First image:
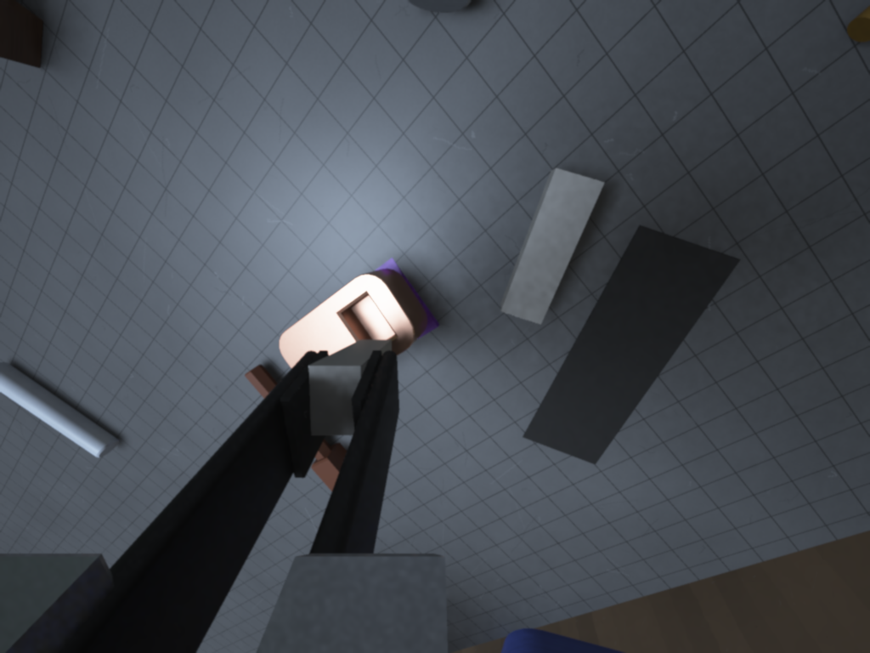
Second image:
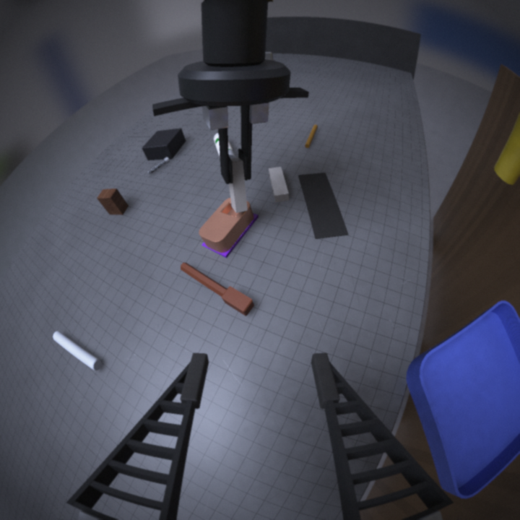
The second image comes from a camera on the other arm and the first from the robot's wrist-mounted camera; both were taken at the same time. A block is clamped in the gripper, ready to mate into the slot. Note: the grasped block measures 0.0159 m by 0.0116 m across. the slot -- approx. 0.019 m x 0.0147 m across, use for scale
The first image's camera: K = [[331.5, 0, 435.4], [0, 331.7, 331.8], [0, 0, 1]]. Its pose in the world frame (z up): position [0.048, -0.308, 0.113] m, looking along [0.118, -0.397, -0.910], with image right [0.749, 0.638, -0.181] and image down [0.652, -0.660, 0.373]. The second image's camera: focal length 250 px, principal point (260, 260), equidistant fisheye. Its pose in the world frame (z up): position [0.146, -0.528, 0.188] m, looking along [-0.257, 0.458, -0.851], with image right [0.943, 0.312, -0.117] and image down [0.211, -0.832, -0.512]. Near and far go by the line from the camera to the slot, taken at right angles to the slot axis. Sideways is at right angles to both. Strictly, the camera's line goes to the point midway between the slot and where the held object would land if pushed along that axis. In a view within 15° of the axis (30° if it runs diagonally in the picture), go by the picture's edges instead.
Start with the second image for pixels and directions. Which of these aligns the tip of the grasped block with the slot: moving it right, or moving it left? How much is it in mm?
7 mm left

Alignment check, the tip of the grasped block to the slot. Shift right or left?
left
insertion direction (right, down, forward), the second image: [0.21, 0.55, 0.81]

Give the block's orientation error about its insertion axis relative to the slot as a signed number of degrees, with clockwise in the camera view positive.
33°
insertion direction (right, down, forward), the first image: [0.24, -0.28, 0.93]
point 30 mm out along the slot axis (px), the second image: (223, 187)
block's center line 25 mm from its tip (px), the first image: (361, 375)

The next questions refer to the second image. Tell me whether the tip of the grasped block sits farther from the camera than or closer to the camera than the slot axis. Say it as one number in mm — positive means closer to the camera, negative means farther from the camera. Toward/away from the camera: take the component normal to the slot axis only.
11

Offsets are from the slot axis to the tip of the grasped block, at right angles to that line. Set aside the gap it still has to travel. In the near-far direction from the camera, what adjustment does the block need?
Move it farther from the camera.

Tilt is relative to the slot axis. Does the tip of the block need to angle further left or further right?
Further right
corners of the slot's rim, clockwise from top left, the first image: (339, 313), (366, 294), (394, 335), (366, 353)
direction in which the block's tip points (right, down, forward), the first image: [0.00, -0.09, 1.00]
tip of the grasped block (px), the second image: (239, 208)
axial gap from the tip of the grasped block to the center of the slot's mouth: 7 mm
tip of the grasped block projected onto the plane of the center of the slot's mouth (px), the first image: (383, 354)
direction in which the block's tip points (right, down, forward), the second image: [0.06, 0.77, 0.63]

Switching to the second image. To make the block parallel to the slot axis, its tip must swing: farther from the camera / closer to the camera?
farther
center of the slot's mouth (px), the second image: (232, 208)
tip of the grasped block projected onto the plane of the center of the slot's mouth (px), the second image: (241, 213)
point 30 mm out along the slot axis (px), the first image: (323, 350)
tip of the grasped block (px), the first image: (376, 360)
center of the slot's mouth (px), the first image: (366, 324)

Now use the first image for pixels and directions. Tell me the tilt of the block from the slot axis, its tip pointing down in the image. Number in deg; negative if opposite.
1
